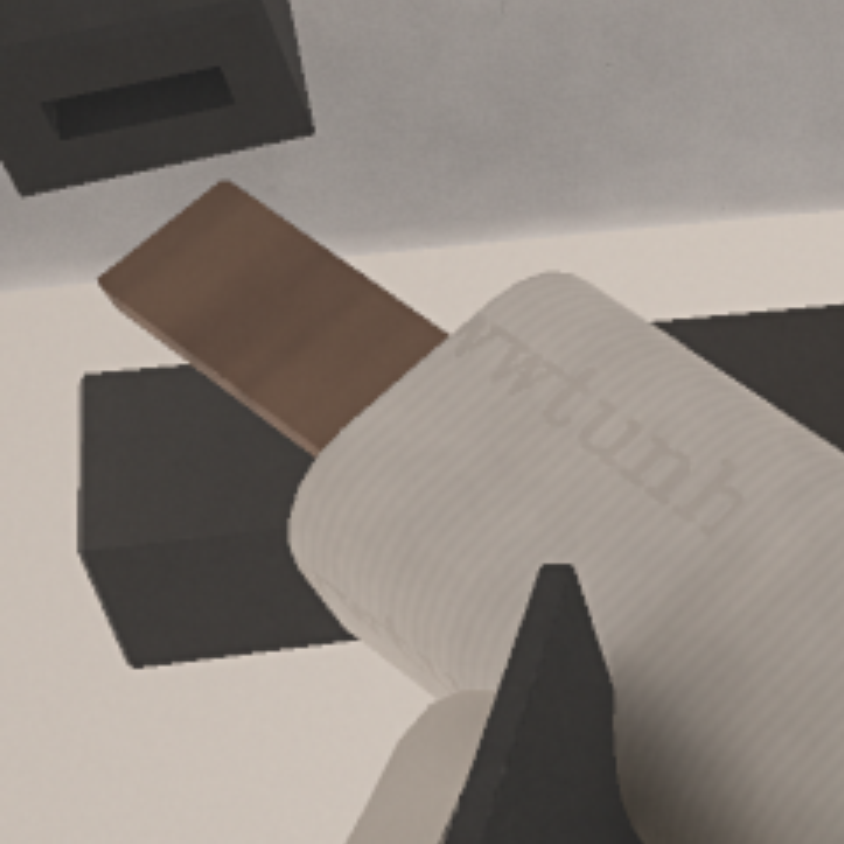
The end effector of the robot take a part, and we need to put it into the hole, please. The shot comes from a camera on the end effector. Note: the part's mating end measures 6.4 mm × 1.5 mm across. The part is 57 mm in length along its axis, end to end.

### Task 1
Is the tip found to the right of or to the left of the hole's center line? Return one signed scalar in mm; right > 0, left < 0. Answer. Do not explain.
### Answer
0.5
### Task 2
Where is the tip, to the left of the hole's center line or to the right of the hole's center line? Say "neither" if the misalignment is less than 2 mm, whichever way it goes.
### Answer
neither
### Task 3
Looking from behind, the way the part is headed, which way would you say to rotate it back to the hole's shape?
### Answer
Clockwise.
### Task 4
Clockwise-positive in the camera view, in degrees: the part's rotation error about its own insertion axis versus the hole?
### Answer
-8°
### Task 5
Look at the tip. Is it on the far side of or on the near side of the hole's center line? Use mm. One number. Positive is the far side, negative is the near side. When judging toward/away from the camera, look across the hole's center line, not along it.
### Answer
3.2
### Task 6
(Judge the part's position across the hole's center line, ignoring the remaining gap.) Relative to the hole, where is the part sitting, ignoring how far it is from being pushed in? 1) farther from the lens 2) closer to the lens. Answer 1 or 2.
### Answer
1
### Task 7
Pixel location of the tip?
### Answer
(168, 240)
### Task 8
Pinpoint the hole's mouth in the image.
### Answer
(139, 103)
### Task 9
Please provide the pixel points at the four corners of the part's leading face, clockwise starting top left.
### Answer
(92, 280), (224, 176), (240, 202), (111, 305)
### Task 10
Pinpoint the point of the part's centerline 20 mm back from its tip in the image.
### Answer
(531, 503)
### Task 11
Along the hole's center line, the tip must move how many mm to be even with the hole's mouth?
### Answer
4.4 mm
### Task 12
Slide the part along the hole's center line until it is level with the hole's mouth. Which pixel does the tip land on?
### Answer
(160, 175)
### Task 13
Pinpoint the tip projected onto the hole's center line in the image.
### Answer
(146, 168)
